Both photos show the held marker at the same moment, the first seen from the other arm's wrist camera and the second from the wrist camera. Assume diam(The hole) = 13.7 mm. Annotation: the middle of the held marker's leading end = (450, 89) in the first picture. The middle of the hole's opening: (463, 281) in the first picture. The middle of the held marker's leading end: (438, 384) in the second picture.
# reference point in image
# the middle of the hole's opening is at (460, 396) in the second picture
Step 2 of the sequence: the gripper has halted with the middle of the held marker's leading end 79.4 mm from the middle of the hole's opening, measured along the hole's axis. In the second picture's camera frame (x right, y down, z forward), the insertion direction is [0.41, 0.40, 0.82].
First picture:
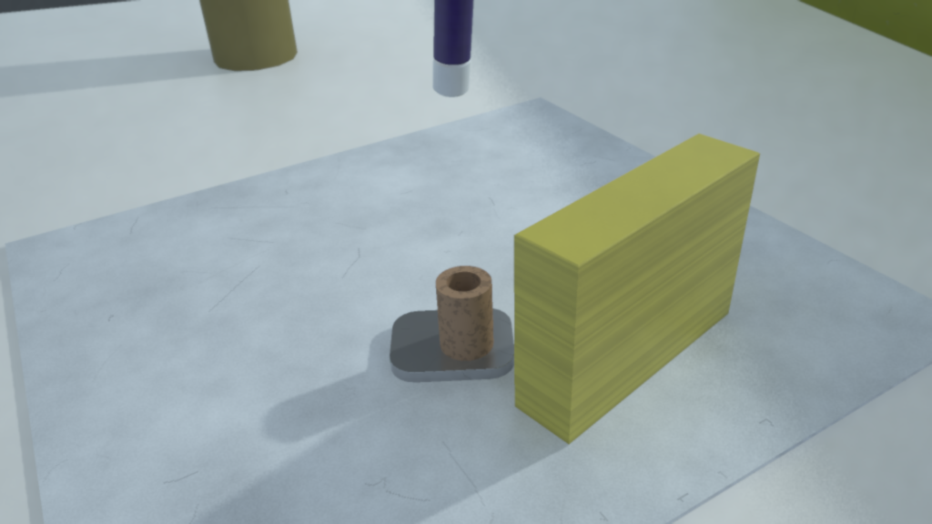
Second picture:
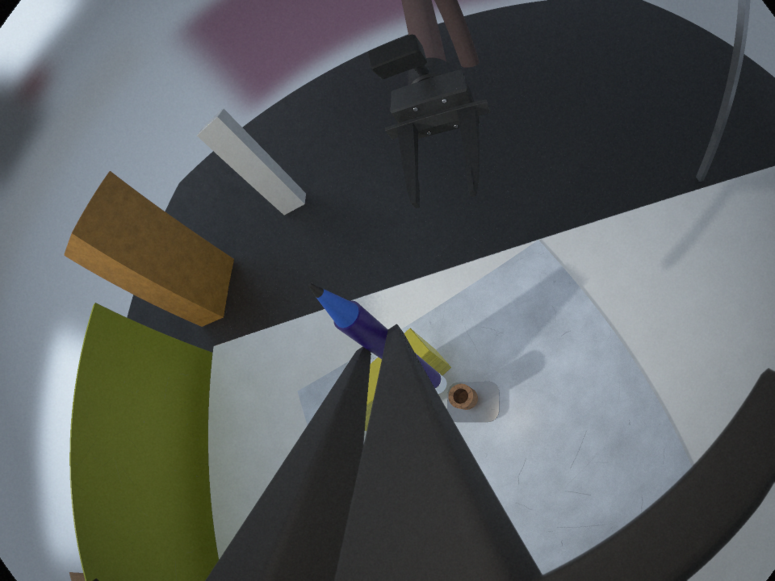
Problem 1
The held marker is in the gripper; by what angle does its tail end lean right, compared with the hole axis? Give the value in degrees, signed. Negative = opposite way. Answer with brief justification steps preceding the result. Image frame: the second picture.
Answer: Leading end at (438, 384)
50 mm back along its center line: (403, 359)
If it were straight, that would be at (410, 372)
The difference has a component of 6.9 px left
At about 1.92 px/mm, that's 6.9 / 1.92 = 3.6 mm
Its tail end leans asin(3.6 / 50) = 4° that way, so its leading end points right
So: -4
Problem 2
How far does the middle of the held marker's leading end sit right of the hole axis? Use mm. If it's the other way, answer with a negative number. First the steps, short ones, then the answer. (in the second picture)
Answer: Leading end at (438, 384), hole at (460, 396)
Gap along the axis ≈ 79.4 mm
Pushed straight in, it lands at (461, 395)
Its miss has a component of 1.2 px right
Scale that way ≈ 1.11 px/mm
Offset = 1.2 / 1.11 = 1.1 mm
So: 1.1
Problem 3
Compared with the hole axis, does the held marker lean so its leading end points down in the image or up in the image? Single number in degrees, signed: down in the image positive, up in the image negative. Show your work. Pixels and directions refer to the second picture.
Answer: Leading end at (438, 384)
50 mm back along its center line: (403, 359)
If it were straight, that would be at (410, 372)
The difference has a component of 13.8 px up in the image
At about 1.99 px/mm, that's 13.8 / 1.99 = 6.9 mm
Its tail end leans asin(6.9 / 50) = 8° that way, so its leading end points down in the image
So: 8
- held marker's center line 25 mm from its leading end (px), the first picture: (453, 17)
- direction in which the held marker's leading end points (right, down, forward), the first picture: [-0.05, 0.75, 0.66]
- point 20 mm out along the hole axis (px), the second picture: (455, 394)
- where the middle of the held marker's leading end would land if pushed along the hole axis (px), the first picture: (461, 282)
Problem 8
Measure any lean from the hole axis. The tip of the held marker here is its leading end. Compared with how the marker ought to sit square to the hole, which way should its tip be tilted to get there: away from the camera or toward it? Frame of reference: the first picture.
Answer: Toward it
